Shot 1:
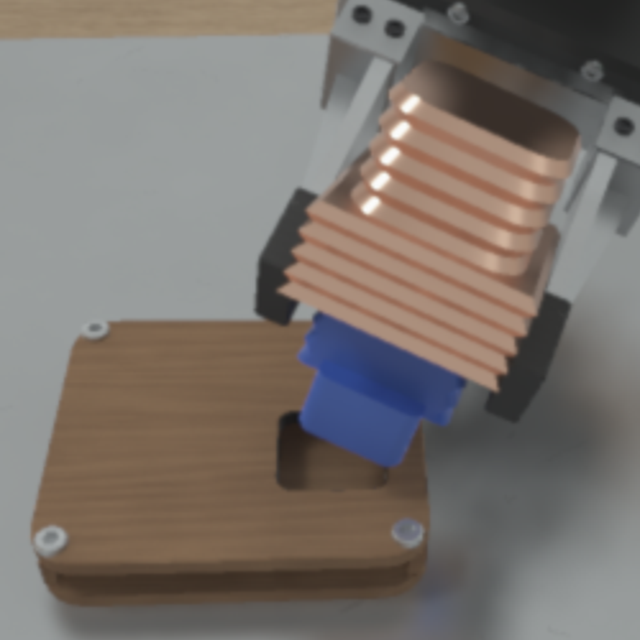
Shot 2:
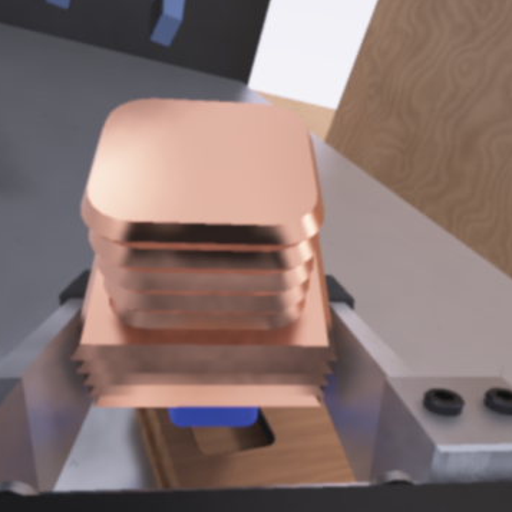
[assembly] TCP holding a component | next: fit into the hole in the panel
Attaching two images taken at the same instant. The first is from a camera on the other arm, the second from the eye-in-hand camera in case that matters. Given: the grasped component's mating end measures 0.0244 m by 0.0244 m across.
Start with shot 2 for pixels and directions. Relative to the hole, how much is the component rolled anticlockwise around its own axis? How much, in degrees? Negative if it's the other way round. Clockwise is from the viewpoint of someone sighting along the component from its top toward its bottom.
-19
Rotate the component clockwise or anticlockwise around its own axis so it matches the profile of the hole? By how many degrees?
anticlockwise, 19°
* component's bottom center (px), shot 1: [359, 423]
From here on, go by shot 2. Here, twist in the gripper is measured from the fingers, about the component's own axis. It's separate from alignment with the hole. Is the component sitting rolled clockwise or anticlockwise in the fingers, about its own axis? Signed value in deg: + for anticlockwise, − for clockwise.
-1
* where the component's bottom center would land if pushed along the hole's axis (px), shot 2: [206, 414]
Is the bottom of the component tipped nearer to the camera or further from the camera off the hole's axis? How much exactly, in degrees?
further, 20°
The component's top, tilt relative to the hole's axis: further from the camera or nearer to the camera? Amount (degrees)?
nearer, 20°
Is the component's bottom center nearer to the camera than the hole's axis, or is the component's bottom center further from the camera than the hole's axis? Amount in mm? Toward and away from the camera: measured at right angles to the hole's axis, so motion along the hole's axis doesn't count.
nearer, 2 mm
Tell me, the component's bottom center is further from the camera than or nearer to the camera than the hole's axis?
nearer
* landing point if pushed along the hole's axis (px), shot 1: [358, 455]
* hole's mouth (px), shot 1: [332, 448]
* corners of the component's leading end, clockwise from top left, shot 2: [177, 356], [252, 356], [254, 425], [171, 426]
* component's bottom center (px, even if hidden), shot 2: [214, 389]
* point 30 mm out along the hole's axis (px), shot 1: [330, 355]
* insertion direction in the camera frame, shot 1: [-0.06, 0.70, 0.71]
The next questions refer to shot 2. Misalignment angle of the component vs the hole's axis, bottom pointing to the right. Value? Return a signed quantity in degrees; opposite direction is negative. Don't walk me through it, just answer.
9
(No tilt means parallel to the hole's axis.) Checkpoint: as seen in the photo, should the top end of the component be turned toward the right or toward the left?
right
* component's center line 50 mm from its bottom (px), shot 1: [440, 234]
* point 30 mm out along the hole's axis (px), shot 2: [255, 345]
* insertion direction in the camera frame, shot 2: [-0.30, 0.76, 0.57]
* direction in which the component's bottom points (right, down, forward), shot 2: [-0.07, 0.58, 0.81]
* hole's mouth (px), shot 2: [227, 417]
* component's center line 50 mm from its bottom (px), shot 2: [210, 274]
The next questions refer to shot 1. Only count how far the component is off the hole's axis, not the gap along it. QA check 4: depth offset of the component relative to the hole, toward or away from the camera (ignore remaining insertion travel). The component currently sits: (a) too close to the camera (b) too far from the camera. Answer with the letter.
a
